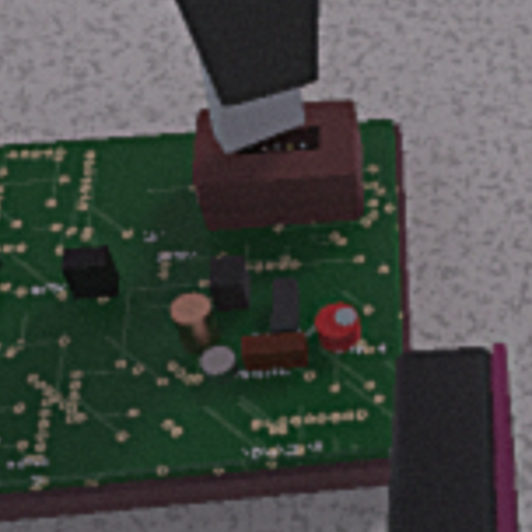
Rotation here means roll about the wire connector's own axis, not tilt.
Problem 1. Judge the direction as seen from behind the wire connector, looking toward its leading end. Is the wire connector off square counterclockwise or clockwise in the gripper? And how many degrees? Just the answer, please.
counterclockwise, 10.4 deg
